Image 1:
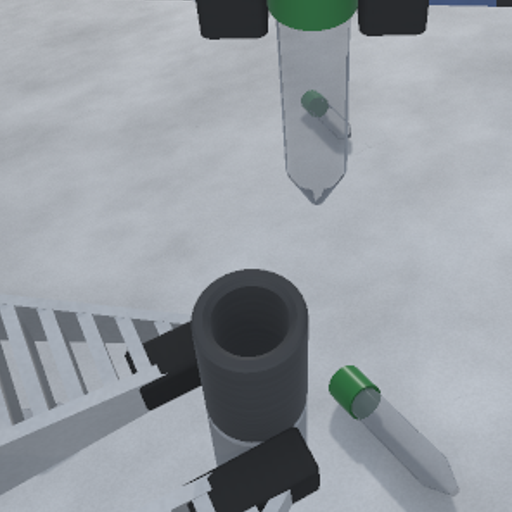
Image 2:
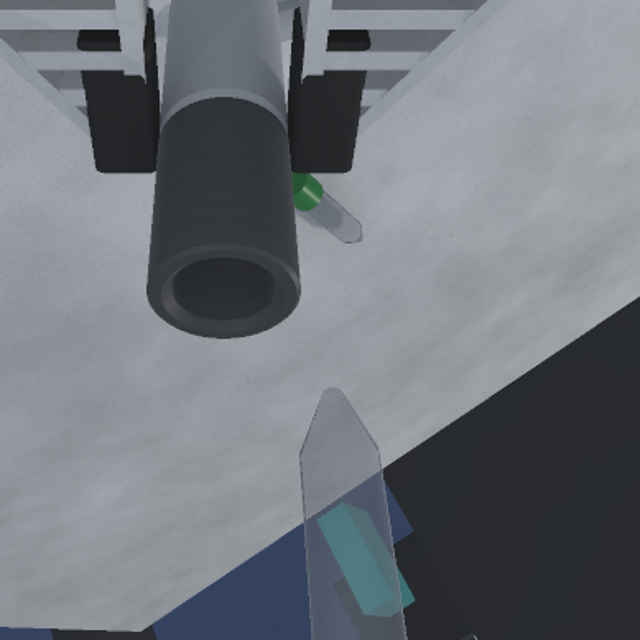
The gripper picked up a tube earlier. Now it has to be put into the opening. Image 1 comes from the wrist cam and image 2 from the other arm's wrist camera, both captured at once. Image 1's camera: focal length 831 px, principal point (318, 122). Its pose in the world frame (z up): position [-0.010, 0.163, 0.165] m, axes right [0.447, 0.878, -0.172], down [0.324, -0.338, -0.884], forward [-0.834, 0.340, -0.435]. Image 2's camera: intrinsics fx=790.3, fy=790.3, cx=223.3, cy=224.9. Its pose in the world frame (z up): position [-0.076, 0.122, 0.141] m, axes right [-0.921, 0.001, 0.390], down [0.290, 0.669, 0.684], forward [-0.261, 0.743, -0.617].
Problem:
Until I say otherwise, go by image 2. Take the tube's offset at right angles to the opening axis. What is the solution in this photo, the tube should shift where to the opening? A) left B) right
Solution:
A
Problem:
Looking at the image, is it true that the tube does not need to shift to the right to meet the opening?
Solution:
Yes
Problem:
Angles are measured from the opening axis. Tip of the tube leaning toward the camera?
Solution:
No
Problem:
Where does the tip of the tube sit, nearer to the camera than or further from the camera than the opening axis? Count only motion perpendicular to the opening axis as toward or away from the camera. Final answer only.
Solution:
Further
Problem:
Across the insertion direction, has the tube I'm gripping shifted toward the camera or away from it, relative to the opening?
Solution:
It has shifted away from the camera.
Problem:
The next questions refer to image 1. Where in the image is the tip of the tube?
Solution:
(317, 199)
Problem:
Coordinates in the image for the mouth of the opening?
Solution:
(249, 316)
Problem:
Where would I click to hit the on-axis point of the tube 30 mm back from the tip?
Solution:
(313, 41)
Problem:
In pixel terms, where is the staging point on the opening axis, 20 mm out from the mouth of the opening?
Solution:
(241, 222)
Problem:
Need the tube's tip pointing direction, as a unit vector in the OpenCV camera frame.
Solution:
[0.01, 0.67, 0.74]
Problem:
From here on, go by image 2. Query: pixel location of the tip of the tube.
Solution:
(332, 392)
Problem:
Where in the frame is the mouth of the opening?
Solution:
(223, 297)
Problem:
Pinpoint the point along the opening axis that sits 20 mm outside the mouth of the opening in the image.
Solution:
(223, 499)
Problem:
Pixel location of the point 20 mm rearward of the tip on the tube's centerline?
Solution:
(352, 577)
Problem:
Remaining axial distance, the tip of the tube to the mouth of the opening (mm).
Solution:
1 mm
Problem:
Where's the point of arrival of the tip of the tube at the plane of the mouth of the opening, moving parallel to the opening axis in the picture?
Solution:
(331, 385)
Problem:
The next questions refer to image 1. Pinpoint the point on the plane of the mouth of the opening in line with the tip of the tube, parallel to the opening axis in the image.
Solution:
(316, 203)
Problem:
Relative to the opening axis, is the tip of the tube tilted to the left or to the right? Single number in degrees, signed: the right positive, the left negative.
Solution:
2
